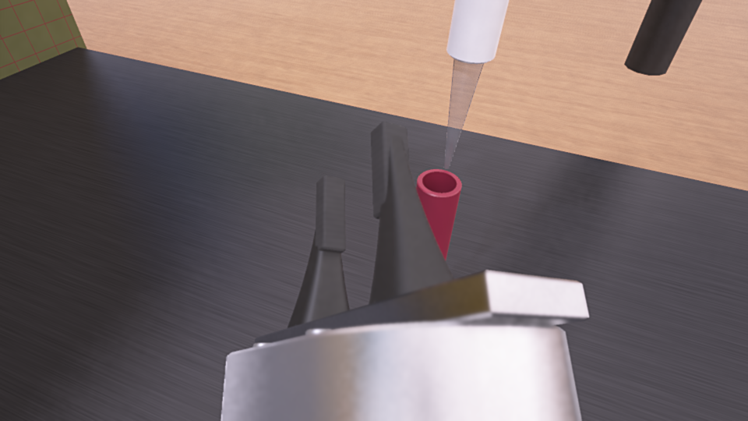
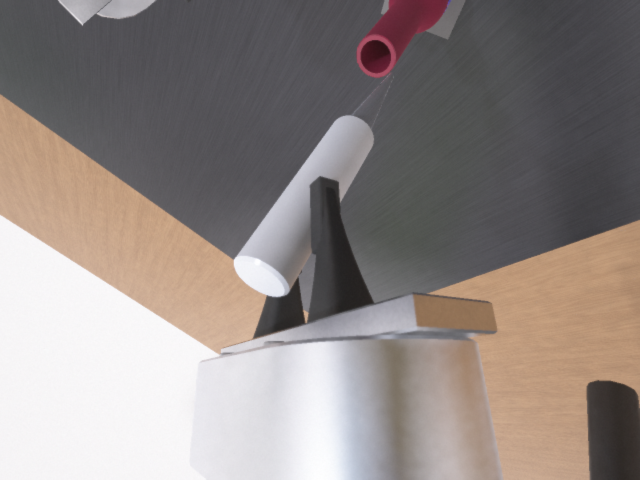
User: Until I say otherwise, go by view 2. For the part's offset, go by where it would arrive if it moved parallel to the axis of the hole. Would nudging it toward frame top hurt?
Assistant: No
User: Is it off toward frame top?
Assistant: No
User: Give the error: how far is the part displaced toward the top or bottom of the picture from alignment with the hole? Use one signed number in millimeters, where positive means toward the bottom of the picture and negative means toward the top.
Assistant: +6.4 mm
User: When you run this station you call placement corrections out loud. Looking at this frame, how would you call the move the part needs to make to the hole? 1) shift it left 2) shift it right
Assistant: 1
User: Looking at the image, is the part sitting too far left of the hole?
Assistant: No
